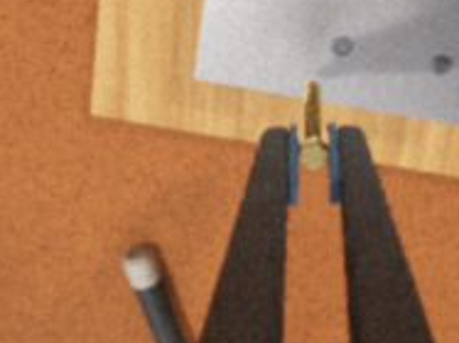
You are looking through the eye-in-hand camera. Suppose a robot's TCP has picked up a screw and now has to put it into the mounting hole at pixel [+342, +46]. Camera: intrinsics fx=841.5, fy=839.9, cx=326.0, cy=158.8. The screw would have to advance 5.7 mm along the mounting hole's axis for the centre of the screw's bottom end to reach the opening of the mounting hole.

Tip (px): x=312, y=87
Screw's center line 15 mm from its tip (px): x=312, y=124
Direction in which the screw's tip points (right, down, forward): [-0.02, -0.50, 0.87]
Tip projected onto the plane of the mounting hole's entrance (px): x=312, y=74
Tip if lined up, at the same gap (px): x=343, y=58
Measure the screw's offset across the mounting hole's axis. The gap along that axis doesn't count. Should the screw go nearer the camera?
Yes
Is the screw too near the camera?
No
